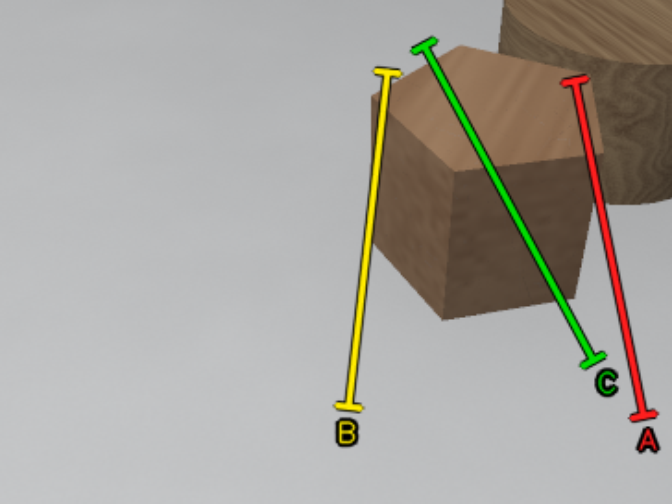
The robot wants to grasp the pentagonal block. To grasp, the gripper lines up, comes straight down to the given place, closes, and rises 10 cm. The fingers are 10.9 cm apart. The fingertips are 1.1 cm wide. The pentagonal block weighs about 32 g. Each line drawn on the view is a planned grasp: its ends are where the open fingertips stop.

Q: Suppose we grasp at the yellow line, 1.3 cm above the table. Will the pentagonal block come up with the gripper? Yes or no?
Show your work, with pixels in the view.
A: Open fingertips: (387, 72) and (348, 406)
Way in: clear.
The fingers overlap it by 2.5 cm from their tips.
They meet a corner or a slope.
That's too steep for friction to hold.
Answer: No
